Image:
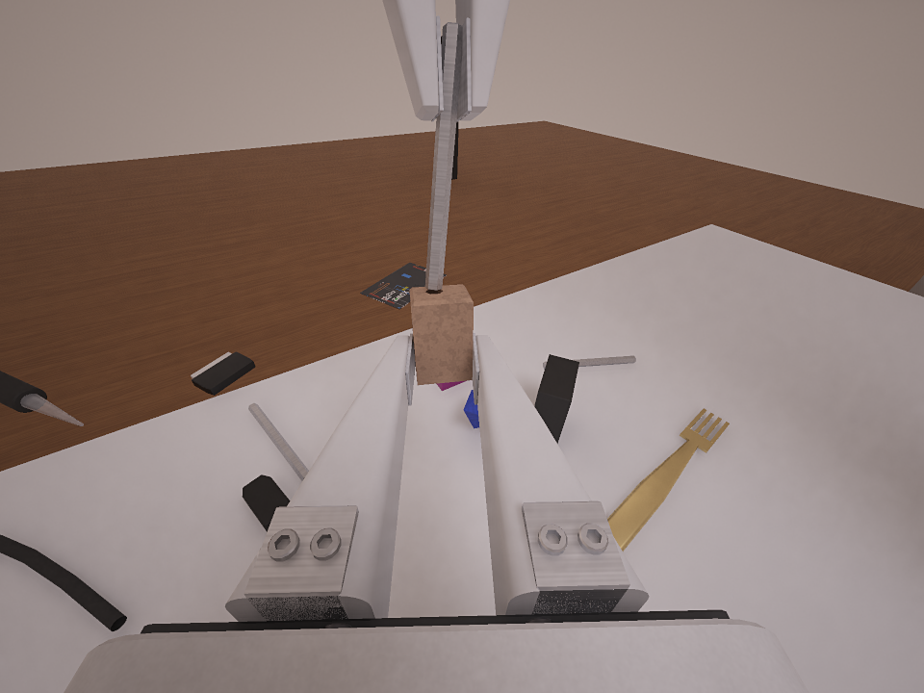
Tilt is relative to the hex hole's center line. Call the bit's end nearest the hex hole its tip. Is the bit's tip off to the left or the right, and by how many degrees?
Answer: The left, 7°
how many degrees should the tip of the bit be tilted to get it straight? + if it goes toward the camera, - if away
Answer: -4°
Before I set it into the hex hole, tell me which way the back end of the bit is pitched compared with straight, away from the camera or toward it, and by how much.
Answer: Away from the camera by 4°
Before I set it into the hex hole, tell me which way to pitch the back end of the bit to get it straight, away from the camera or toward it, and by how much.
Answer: Toward the camera by 4°
